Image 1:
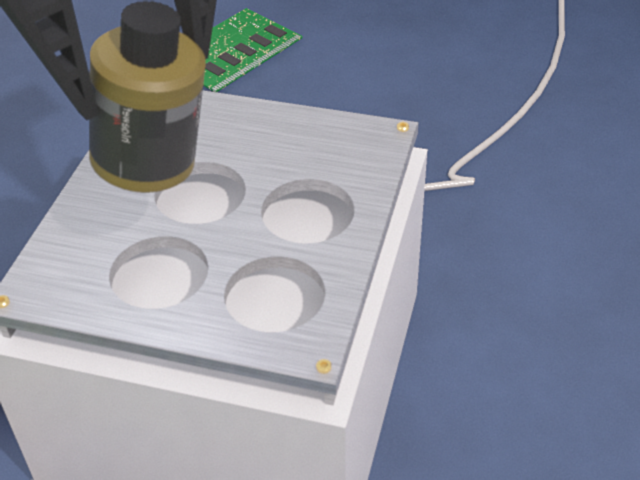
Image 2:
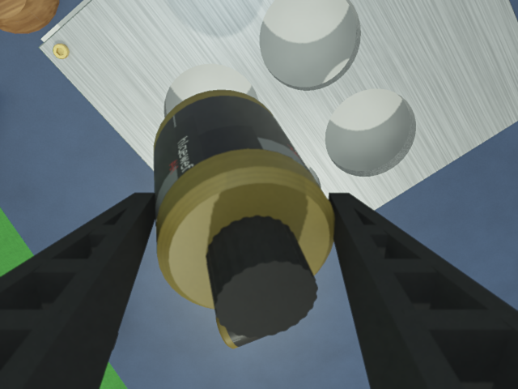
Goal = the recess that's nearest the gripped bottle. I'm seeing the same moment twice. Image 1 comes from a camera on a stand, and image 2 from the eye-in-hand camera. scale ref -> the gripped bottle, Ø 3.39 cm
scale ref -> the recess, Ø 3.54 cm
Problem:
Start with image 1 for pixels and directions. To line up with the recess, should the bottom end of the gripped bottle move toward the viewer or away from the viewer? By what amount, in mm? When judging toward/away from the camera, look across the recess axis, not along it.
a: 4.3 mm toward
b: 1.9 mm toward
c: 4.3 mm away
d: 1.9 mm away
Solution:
a

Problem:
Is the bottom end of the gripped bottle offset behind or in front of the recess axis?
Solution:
Behind

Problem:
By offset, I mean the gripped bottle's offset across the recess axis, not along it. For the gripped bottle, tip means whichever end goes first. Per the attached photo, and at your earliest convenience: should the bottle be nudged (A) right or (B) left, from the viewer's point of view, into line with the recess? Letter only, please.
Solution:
B

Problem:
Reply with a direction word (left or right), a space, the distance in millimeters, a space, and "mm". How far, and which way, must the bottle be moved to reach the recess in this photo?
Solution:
left 1.7 mm

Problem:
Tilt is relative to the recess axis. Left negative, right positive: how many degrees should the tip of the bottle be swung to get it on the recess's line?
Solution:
10.9°

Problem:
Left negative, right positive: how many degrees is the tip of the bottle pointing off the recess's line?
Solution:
-10.9°
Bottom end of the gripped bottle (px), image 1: (142, 161)
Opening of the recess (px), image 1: (158, 271)
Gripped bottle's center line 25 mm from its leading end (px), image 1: (145, 100)
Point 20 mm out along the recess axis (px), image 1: (150, 231)
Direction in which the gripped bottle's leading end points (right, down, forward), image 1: [-0.17, 0.70, 0.69]
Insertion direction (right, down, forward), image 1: [0.02, 0.70, 0.71]
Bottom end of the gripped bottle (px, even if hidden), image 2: (218, 149)
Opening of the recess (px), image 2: (212, 113)
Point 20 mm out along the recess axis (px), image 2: (210, 129)
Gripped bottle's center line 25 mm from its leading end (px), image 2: (234, 200)
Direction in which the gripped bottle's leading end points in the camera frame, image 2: [-0.21, -0.53, 0.82]
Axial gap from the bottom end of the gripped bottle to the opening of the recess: 47.3 mm
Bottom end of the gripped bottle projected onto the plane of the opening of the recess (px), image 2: (221, 104)
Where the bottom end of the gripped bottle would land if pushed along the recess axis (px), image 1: (161, 261)

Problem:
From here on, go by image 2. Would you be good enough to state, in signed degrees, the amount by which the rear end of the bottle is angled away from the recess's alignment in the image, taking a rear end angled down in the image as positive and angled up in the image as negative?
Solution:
+6.5°
